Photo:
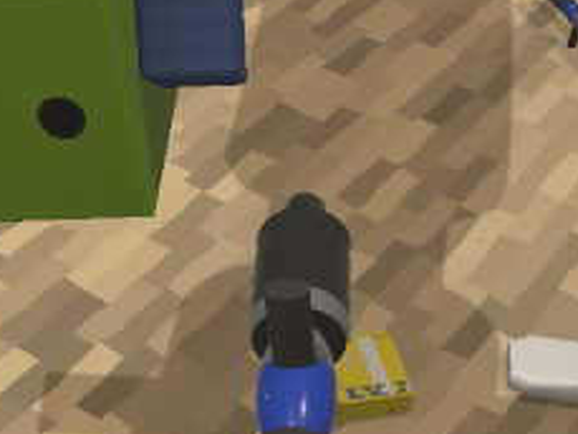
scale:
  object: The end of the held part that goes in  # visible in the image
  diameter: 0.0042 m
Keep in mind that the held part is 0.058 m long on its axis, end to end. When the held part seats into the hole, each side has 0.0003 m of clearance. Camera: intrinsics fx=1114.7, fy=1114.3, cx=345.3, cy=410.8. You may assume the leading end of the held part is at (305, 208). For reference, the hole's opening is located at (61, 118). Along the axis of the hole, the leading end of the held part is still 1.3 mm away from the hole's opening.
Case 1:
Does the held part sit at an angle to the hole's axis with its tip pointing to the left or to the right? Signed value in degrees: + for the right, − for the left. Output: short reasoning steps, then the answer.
Tip at (305, 208)
30 mm back along its center line: (295, 418)
If it were straight, that would be at (298, 413)
The difference has a component of 1.5 px to the left
At about 11.3 px/mm, that's 1.5 / 11.3 = 0.1 mm
Its rear end leans asin(0.1 / 30) = 0° that way
=> 0
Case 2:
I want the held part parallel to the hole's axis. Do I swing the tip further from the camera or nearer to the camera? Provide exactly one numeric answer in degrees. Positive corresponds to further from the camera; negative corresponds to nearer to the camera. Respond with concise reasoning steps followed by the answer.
If it were straight, the held part would be seen about 36° from end-on
It's seen about 38° from end-on
Its rear end leans 38 - 36 = 2° further from the camera, so its tip points nearer to the camera
=> 2
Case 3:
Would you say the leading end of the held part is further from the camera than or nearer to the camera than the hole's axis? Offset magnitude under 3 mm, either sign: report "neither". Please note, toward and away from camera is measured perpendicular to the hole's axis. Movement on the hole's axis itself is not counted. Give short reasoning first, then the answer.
Tip at (305, 208), hole at (61, 118)
Gap along the axis ≈ 1.3 mm
Pushed straight in, it lands at (305, 200)
Its miss has a component of 33.5 px further from the camera
Scale that way ≈ 8.1 px/mm
Offset = 33.5 / 8.1 = 4.1 mm
=> further
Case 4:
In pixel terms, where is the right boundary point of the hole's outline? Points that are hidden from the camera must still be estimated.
(86, 123)
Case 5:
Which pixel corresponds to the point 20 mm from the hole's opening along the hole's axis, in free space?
(22, 242)
